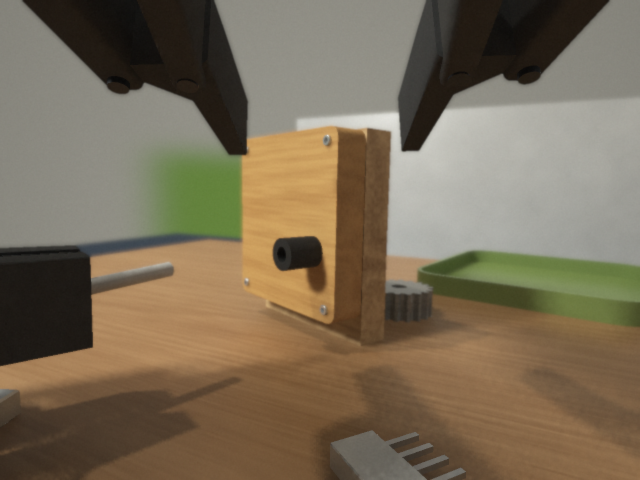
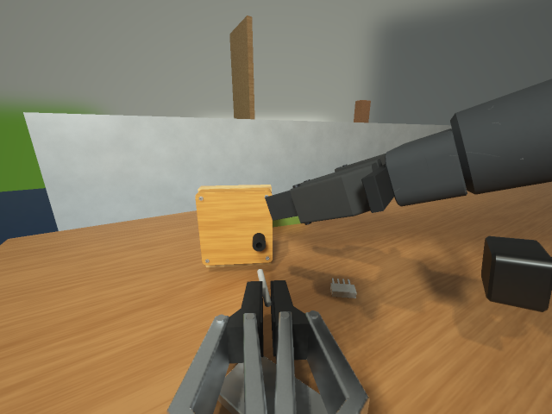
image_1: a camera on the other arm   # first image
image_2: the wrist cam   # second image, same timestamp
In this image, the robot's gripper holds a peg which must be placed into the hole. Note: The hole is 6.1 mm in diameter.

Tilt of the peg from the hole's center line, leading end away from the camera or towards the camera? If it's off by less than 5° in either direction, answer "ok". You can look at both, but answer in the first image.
away

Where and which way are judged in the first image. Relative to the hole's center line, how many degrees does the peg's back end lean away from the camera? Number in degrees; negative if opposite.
-7

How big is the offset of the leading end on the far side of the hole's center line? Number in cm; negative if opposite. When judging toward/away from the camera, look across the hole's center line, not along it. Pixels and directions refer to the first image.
0.02
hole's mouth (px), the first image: (281, 254)
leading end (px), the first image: (171, 268)
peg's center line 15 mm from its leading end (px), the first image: (123, 279)
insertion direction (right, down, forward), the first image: [0.77, -0.06, 0.63]
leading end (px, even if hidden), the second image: (259, 271)
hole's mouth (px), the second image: (259, 245)
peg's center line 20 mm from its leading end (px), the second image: (264, 288)
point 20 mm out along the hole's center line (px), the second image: (259, 255)
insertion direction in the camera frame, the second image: [-0.08, -0.29, 0.95]
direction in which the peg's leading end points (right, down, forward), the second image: [-0.22, -0.37, 0.91]
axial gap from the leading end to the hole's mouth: 4.24 cm
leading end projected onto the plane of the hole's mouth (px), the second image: (259, 246)
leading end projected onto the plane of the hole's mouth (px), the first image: (281, 257)

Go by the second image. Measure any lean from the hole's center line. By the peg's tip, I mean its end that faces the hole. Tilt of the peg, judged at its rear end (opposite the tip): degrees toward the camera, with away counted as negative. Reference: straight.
-5°
